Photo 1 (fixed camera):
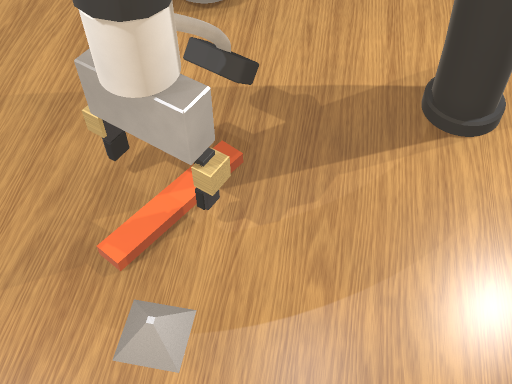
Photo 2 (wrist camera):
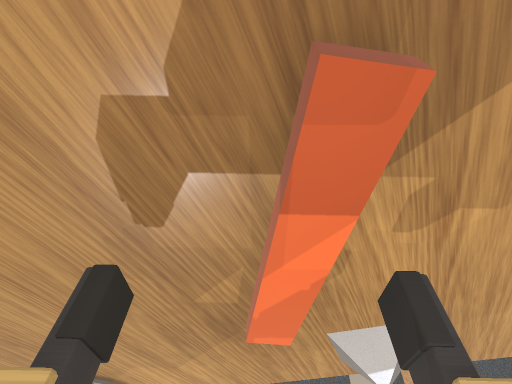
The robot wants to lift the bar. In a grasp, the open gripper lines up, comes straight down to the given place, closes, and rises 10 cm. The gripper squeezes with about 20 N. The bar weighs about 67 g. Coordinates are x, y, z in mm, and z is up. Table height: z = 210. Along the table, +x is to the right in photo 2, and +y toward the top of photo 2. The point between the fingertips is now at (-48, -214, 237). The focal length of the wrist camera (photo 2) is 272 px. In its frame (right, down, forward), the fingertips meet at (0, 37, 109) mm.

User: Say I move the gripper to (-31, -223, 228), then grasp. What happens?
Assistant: The fingers miss it, and close on air.
